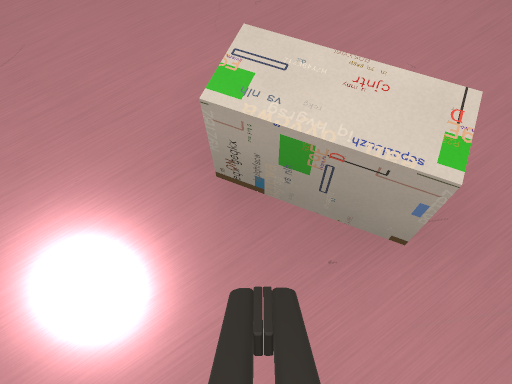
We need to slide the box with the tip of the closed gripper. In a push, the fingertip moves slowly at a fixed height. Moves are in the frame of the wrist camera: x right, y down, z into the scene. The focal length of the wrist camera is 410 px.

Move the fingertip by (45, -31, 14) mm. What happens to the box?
It slides, and turns counterclockwise by about 15° (seen from above).

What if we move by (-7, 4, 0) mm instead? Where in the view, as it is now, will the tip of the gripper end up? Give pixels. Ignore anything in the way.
(233, 312)
